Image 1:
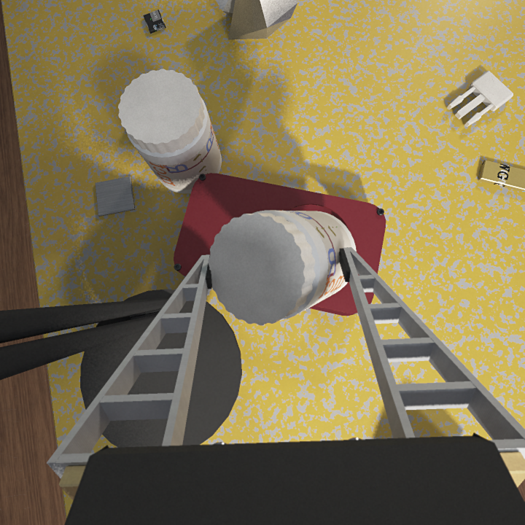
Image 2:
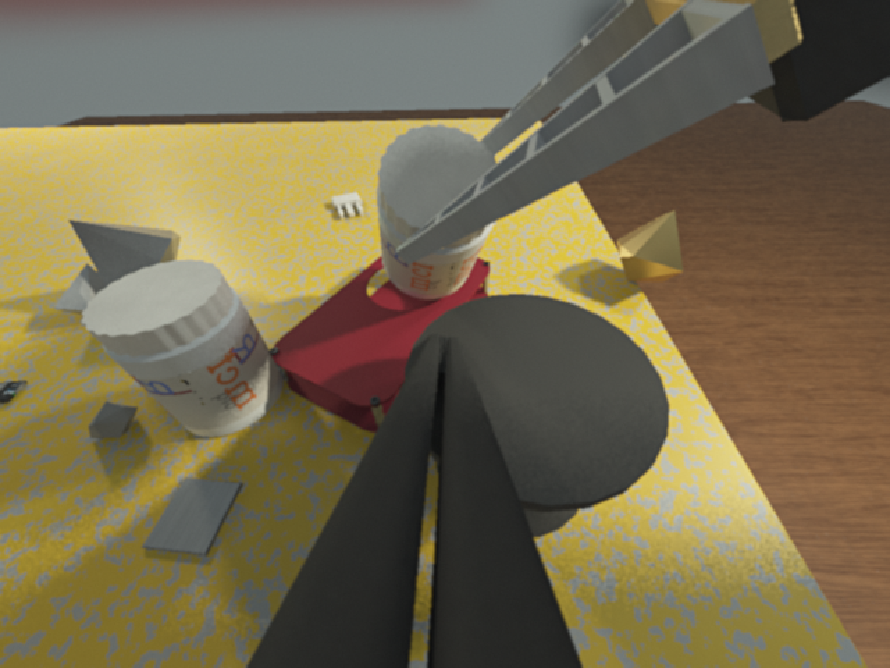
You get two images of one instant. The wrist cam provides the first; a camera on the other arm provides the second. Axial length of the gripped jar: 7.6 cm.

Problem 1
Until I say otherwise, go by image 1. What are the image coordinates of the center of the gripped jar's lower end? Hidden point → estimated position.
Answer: [314, 254]
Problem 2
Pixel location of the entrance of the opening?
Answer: [310, 241]
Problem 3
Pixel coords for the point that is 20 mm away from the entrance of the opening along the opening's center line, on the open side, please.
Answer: [313, 233]
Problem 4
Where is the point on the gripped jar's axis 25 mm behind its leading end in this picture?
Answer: [298, 258]
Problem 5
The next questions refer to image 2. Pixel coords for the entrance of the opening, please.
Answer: [408, 282]
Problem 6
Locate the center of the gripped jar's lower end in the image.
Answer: [427, 258]
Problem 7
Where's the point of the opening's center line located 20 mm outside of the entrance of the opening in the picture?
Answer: [405, 257]
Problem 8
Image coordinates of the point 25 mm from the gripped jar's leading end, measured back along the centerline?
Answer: [430, 238]
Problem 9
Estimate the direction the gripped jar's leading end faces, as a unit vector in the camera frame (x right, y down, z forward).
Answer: [-0.13, 0.23, 0.96]
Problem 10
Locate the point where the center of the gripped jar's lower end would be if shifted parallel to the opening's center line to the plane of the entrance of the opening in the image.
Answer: [429, 285]
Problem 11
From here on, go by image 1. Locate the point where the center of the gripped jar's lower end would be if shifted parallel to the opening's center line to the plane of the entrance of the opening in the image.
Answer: [311, 261]
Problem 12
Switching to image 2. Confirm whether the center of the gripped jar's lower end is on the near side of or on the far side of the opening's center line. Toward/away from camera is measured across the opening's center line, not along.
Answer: near side
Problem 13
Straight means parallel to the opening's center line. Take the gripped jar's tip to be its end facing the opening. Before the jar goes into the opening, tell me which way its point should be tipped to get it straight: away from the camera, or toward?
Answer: Toward
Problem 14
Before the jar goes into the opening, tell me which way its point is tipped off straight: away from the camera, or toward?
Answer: Away
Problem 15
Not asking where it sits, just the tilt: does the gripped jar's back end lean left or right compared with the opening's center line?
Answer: right
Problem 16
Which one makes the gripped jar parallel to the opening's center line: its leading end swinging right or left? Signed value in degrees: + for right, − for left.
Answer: 5
